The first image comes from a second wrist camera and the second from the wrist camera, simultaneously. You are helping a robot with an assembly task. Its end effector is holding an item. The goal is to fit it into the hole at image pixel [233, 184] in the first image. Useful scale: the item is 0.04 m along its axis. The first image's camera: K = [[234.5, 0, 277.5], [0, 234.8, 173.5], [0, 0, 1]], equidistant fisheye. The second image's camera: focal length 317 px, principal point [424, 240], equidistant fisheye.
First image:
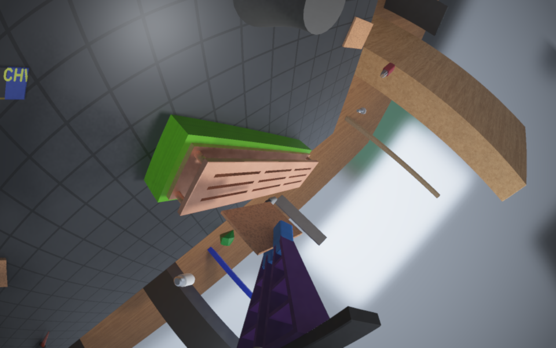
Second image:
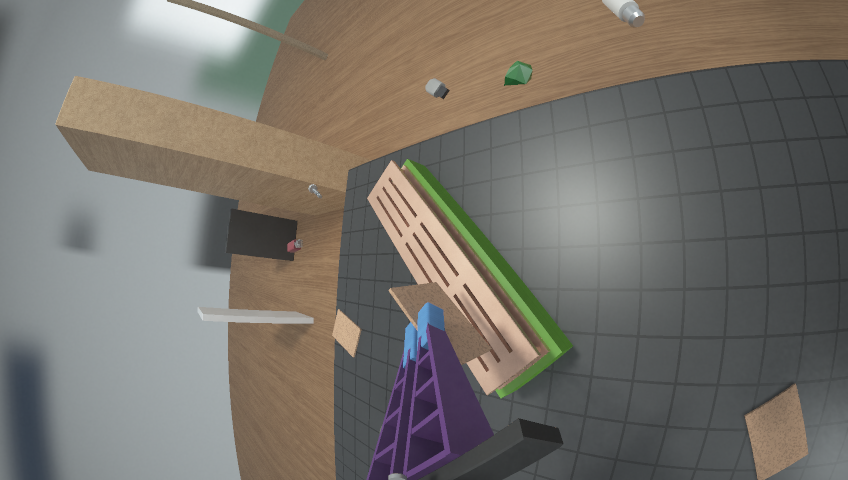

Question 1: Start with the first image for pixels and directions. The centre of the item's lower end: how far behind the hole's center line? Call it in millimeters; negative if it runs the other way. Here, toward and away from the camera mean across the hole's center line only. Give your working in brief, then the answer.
The first image: leading end at [247, 206], hole at [233, 184]
The second image: leading end at [462, 315], hole at [476, 327]
Let g be the gap along the axis, d the offset away from the first image's camera, and s the offset to the right in the first image
s ≈ -3.3 mm
In the first image it looks 19.7 mm out along the axis: 0.91 g + 0.42 d = 19.7
In the second image it looks -8.4 mm across the axis (down is positive): -1.0 d - 0.01 s = -8.4
Solving: g = 17.8 mm, d = 8.4 mm
So: 8.4
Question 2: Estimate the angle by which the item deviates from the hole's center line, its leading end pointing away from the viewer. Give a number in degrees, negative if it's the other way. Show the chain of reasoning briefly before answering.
If it were straight, the item would be seen about 71° from end-on
It's seen about 64° from end-on
Its rear end leans 71 - 64 = 7° toward the viewer, so its leading end points away from the viewer
So: 7
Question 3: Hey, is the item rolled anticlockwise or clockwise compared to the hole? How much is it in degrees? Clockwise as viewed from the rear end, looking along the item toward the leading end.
3 degrees anticlockwise
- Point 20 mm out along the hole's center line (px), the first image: [250, 203]
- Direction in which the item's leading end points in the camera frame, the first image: [-0.68, -0.59, 0.44]
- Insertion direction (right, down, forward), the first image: [-0.69, -0.64, 0.33]
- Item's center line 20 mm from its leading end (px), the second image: [441, 321]
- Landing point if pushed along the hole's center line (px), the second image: [478, 313]
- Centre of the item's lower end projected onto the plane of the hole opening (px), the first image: [233, 191]
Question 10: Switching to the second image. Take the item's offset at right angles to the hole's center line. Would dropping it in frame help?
Yes
